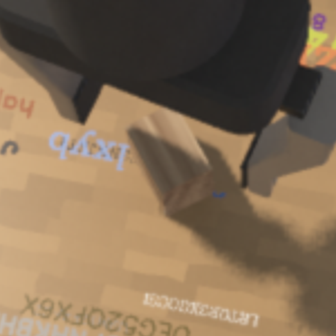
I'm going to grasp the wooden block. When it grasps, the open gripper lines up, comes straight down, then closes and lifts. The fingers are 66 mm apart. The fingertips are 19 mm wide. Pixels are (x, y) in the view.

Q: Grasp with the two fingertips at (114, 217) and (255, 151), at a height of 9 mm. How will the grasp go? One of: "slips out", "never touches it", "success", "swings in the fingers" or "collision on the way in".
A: success
